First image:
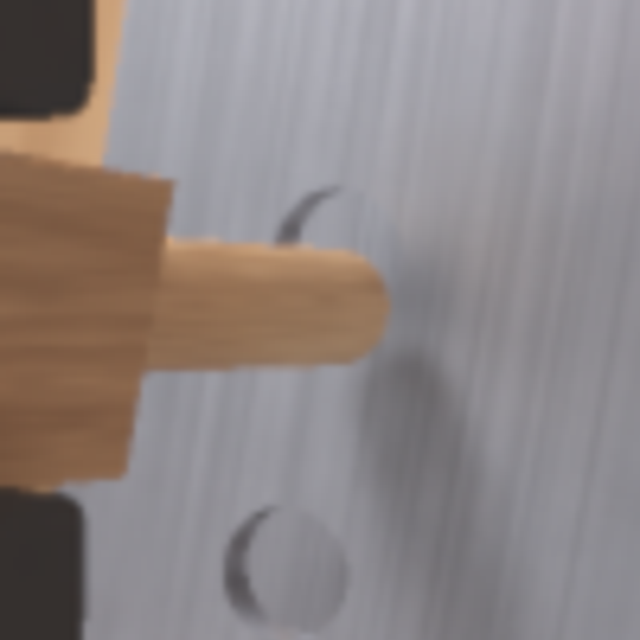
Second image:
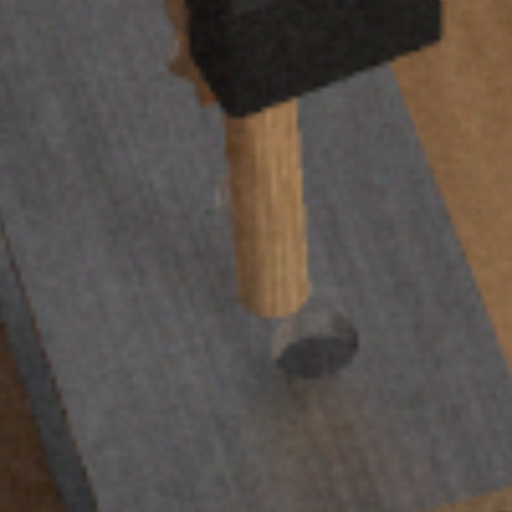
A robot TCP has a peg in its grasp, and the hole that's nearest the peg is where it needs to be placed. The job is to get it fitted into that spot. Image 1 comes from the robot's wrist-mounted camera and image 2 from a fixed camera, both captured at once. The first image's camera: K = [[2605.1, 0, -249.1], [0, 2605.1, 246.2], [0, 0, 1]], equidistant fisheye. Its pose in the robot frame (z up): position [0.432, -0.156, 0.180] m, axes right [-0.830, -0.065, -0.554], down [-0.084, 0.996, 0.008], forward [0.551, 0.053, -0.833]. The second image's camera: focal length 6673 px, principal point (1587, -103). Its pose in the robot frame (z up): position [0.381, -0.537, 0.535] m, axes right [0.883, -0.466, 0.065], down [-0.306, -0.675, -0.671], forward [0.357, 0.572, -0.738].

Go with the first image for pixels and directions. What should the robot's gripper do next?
Swing the peg's tail end 2 degrees down in the image, pivoting on its tip. Move the peg 3.0 mm up in the image and 2.2 mm away from the camera. Then push it straight in.
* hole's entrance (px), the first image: (337, 256)
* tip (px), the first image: (337, 307)
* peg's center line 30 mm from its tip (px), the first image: (98, 304)
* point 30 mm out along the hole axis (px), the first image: (121, 263)
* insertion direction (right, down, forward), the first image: [0.55, -0.01, 0.83]
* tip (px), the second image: (273, 292)
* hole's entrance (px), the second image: (314, 344)
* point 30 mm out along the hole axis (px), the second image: (289, 139)
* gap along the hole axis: 6.2 mm
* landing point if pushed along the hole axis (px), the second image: (278, 333)
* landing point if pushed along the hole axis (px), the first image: (374, 304)
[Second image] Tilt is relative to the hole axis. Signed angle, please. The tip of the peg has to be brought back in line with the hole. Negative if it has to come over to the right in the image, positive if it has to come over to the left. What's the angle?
-2°
